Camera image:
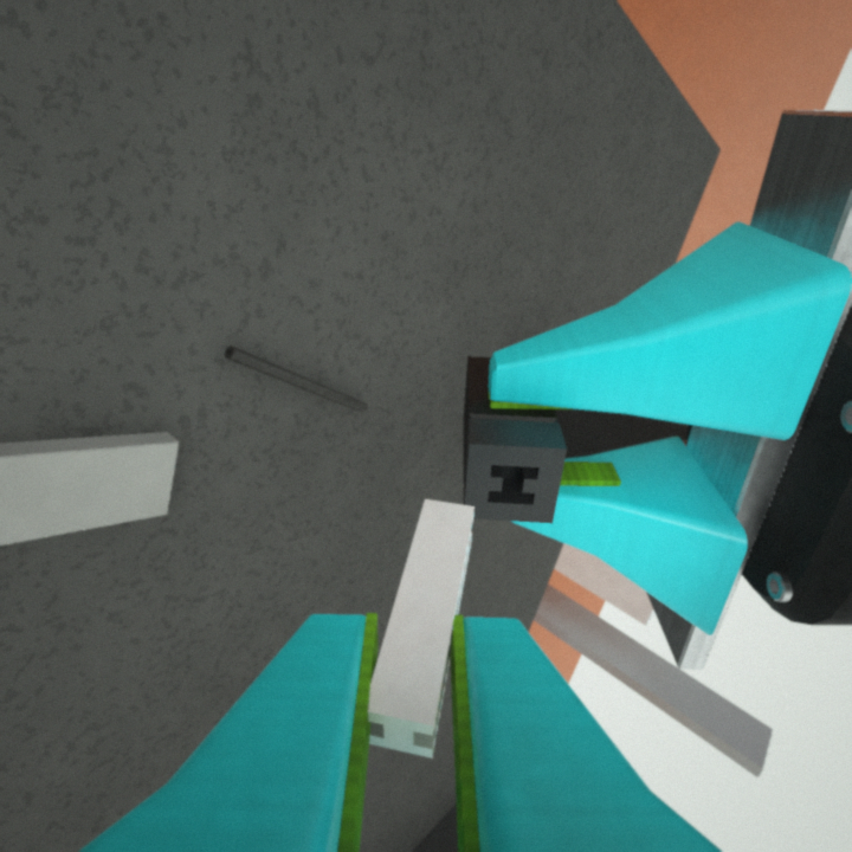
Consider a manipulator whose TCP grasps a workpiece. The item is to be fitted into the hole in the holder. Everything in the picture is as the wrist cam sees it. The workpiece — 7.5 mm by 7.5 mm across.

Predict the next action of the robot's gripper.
Tilt the workpiece's tail end 9 degrees right and 5 degrees toward the camera, pivoting on its leading end. Move the workpiece 10.5 mm right and 1.3 mm away from the camera. Then push it straight in.
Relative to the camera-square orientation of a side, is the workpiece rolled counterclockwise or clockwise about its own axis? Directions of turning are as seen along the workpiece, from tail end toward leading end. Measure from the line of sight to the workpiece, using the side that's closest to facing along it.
Counterclockwise
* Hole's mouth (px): (512, 485)
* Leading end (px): (448, 520)
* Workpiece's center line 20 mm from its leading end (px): (421, 636)
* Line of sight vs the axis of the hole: 37 degrees
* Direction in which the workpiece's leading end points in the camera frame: [0.20, -0.58, 0.79]
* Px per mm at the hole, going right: 6.0
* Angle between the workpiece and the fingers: 14 degrees
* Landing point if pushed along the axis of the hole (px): (449, 481)
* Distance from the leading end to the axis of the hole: 10.6 mm
